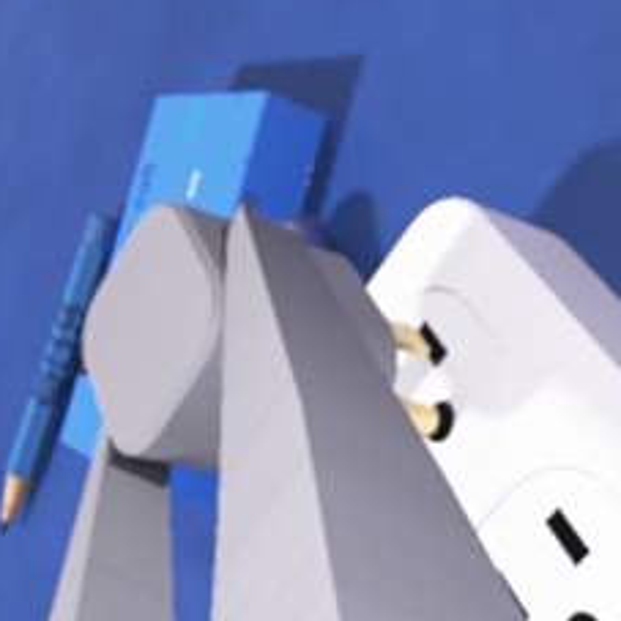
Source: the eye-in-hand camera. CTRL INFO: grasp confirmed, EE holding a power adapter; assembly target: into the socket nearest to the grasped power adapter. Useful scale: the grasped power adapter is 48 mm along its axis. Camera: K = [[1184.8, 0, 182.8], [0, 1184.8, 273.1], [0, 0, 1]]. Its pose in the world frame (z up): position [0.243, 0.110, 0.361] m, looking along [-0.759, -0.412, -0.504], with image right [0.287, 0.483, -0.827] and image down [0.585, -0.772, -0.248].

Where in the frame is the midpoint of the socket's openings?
[422, 395]
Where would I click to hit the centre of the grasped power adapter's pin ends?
[411, 394]
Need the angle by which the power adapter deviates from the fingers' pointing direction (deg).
70.6 deg
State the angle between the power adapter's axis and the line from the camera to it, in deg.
48.1 deg
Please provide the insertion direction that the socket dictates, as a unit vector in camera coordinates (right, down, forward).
[0.83, 0.25, 0.50]
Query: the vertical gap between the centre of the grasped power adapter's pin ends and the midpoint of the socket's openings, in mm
2.5 mm
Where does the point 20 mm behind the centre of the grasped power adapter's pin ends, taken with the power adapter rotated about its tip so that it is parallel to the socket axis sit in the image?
[309, 366]
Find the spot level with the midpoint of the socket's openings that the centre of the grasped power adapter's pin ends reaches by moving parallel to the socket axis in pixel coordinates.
[423, 397]
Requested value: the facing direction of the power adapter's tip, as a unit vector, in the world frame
[0.00, 0.01, -1.00]
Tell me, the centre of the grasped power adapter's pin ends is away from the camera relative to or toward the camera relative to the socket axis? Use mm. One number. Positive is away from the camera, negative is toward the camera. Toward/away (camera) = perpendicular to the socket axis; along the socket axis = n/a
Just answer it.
-0.3
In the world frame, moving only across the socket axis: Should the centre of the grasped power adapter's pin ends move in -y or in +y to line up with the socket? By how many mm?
0.0 mm
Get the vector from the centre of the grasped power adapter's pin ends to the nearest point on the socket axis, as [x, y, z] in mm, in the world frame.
[-0.4, 0.0, 0.0]
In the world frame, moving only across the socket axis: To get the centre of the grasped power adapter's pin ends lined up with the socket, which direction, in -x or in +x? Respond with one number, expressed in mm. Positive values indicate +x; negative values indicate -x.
-0.4
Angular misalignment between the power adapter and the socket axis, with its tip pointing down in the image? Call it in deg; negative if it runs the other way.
-0.1
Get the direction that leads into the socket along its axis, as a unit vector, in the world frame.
[0.00, 0.00, -1.00]
